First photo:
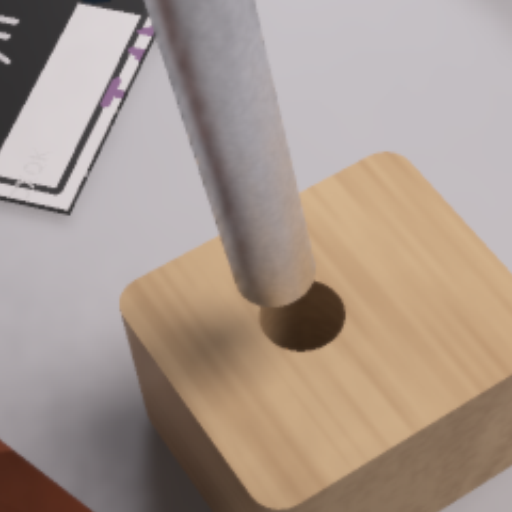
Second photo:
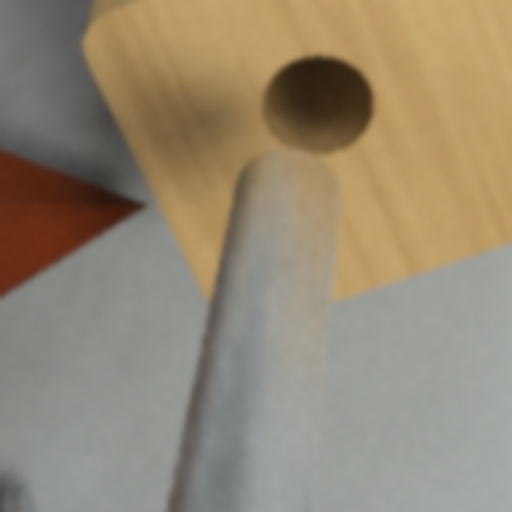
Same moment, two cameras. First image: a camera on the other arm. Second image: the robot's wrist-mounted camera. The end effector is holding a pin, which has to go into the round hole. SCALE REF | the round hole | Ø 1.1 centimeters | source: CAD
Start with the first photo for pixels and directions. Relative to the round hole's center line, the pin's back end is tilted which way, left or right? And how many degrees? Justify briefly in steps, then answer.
Tip at (276, 277)
30 mm back along its center line: (230, 112)
If it were straight, that would be at (260, 104)
The difference has a component of 30.2 px left
At about 10.0 px/mm, that's 30.2 / 10.0 = 3.0 mm
Its back end leans asin(3.0 / 30) = 6° that way, so its tip points right
So: Left, 6 degrees
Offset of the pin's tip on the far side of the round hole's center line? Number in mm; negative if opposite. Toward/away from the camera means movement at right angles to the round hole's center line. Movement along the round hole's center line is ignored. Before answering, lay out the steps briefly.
The first photo: tip at (276, 277), round hole at (302, 315)
The second photo: tip at (289, 189), round hole at (318, 106)
Let g be the gap along the axis, d the offset away from the first photo's camera, and s the offset to the right in the first photo
s ≈ -2.8 mm
In the first photo it looks 4.7 mm out along the axis: 0.56 g + 0.83 d + 0.01 s = 4.7
In the second photo it looks 7.3 mm out along the axis: 0.46 g - 0.87 d + 0.19 s = 7.3
Solving: g = 12.2 mm, d = -2.5 mm
So: -2.5
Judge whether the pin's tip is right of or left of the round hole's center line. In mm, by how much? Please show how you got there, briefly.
Tip at (276, 277), round hole at (302, 315)
Gap along the axis ≈ 12.2 mm
Pushed straight in, it lands at (281, 333)
Its miss has a component of 22.3 px left
Scale that way ≈ 7.95 px/mm
Offset = 22.3 / 7.95 = 2.8 mm
So: Left, 2.8 mm
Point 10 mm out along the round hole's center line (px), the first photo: (299, 268)
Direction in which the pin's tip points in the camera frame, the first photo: [0.11, 0.51, 0.85]
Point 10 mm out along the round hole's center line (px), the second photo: (322, 156)
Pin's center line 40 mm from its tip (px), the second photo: (242, 490)
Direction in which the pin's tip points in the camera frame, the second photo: [0.10, -0.45, 0.89]
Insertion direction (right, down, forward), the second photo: [0.00, -0.44, 0.90]
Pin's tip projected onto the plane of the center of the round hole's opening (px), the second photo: (286, 125)
